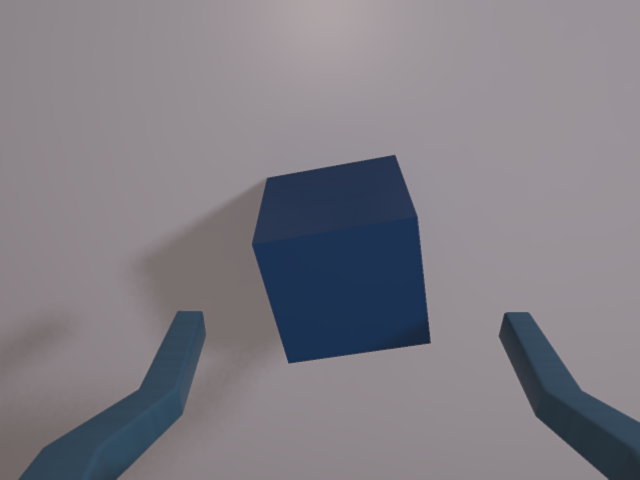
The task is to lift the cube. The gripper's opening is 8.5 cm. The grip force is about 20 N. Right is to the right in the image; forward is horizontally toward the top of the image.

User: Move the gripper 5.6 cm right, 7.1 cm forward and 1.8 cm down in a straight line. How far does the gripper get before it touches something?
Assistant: All the way
